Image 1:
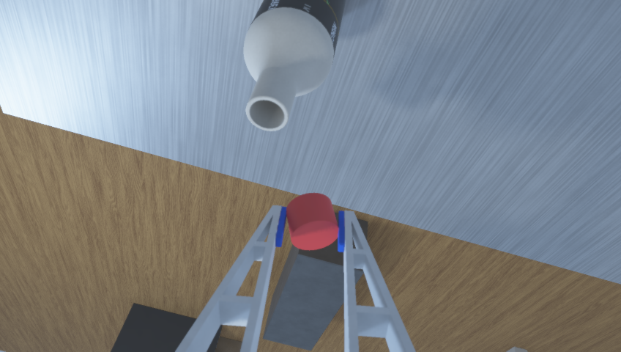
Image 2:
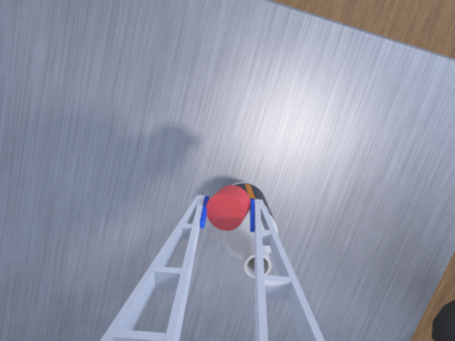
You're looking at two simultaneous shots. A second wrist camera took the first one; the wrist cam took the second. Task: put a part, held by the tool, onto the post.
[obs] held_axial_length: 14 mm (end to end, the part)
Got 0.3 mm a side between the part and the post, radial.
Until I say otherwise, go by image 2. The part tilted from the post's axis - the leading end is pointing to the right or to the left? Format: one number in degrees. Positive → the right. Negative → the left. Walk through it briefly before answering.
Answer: Leading end at (232, 202)
10 mm back along its center line: (227, 209)
If it were straight, that would be at (233, 210)
The difference has a component of 6.5 px to the left
At about 2.09 px/mm, that's 6.5 / 2.09 = 3.1 mm
Its rear end leans asin(3.1 / 10) = 18° that way, so its leading end points to the right
Answer: 18
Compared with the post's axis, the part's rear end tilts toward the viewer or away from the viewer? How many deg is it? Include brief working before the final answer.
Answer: Leading end at (232, 202)
10 mm back along its center line: (227, 209)
If it were straight, that would be at (233, 210)
The difference has a component of 1.6 px toward the viewer
At about 1.95 px/mm, that's 1.6 / 1.95 = 0.8 mm
Its rear end leans asin(0.8 / 10) = 5° that way, so its leading end points away from the viewer
Answer: toward, 5°
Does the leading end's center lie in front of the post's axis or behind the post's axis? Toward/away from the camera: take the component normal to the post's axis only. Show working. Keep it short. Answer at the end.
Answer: Image 2: leading end at (232, 202), post at (257, 266)
Image 1: leading end at (308, 207), post at (266, 114)
Let g be the gap along the axis, d the offset away from image 2's camera, and s the offset to the right in image 2
s ≈ -6.3 mm
In image 2 it looks -33.0 mm out along the axis: 0.53 g + 0.85 d + 0.03 s = -33.0
In image 1 it looks 29.0 mm out along the axis: 0.65 g - 0.64 d + 0.41 s = 29.0
Solving: g = 6.6 mm, d = -42.7 mm
Answer: in front
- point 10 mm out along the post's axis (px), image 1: (260, 133)
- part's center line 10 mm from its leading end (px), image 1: (313, 227)
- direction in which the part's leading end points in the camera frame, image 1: [-0.18, -0.71, 0.68]
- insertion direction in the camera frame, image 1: [0.15, -0.71, 0.69]
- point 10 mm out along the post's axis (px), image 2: (260, 276)
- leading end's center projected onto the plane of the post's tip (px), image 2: (232, 198)
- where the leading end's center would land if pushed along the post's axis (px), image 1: (311, 195)
